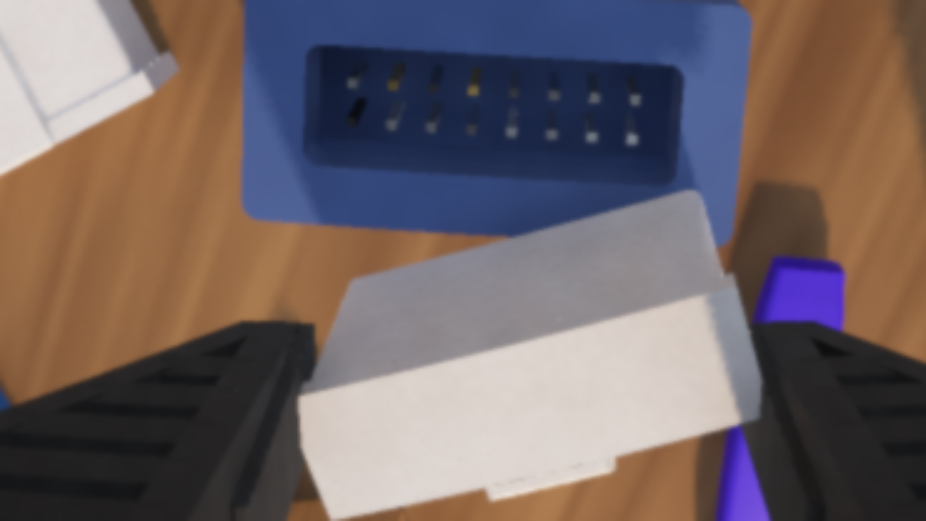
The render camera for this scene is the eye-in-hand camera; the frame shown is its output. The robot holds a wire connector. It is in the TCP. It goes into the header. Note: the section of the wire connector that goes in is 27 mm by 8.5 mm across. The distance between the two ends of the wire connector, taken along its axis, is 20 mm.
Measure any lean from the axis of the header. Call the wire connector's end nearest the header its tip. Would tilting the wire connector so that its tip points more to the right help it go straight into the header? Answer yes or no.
no
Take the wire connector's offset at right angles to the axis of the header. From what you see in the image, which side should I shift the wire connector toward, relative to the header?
The left
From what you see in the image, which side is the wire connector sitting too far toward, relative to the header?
The right
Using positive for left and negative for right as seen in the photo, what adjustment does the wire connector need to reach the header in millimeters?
+4.0 mm
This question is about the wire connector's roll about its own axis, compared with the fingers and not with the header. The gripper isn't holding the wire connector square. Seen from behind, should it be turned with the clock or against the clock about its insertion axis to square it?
It should be turned with the clock.
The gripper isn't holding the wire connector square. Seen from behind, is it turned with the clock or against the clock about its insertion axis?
It's turned against the clock.
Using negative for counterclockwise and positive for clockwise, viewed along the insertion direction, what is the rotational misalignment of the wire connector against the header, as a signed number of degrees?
-20°
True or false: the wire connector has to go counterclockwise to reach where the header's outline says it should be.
False.
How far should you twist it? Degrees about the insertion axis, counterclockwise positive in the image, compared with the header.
-20
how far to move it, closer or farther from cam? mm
closer, 12.2 mm
